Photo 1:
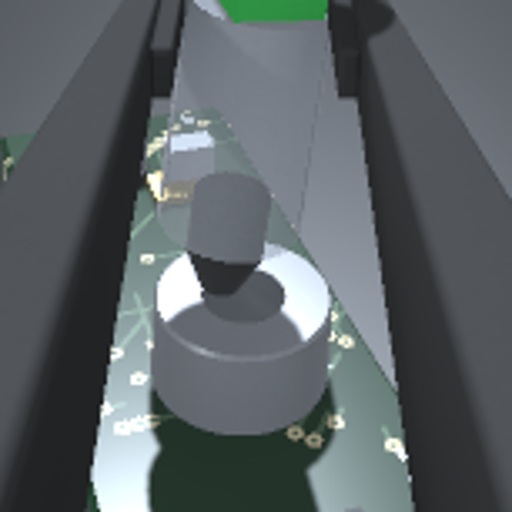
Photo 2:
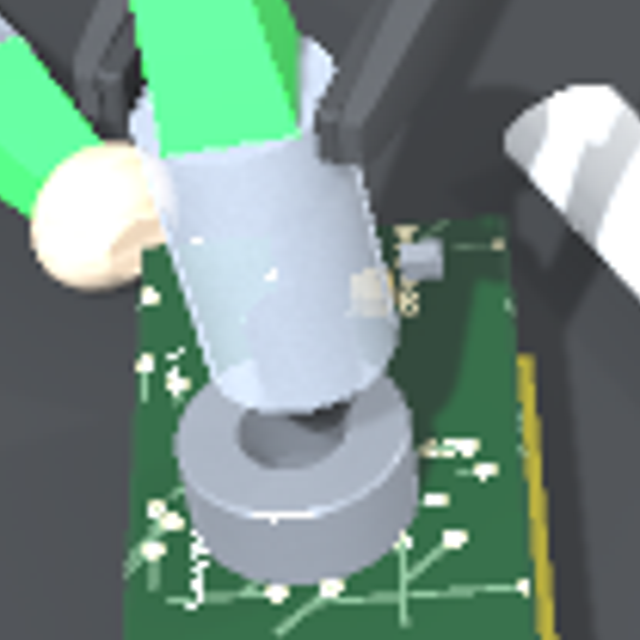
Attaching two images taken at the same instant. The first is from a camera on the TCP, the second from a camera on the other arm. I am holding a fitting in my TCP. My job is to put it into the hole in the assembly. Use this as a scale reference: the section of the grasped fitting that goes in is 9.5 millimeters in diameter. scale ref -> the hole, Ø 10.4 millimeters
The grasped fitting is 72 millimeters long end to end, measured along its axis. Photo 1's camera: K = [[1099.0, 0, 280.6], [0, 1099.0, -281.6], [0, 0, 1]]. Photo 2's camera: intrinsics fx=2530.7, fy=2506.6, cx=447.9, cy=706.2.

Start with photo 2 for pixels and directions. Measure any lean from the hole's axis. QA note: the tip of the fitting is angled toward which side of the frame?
Right
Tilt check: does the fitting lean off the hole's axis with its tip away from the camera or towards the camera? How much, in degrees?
1.9° towards
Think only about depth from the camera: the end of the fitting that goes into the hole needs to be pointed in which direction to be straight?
Away from the camera
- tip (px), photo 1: [219, 282]
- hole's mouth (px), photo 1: [243, 294]
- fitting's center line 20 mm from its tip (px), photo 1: [241, 130]
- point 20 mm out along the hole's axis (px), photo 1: [251, 142]
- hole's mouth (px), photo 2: [291, 429]
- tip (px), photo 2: [322, 411]
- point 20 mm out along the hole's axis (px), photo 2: [262, 271]
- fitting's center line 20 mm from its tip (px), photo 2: [275, 250]
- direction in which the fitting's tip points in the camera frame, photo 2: [0.16, 0.61, 0.77]
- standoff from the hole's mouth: 2 mm
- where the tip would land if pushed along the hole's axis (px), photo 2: [325, 427]
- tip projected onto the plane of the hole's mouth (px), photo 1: [219, 298]
